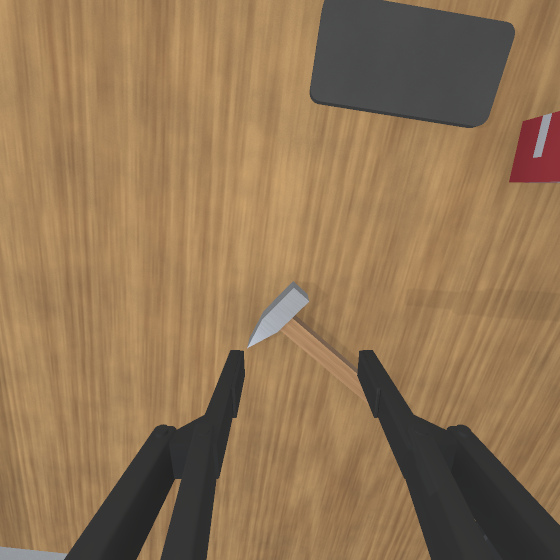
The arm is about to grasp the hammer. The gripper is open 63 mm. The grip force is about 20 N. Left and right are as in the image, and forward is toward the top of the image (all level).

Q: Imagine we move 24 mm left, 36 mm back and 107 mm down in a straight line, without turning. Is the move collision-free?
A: Yes.
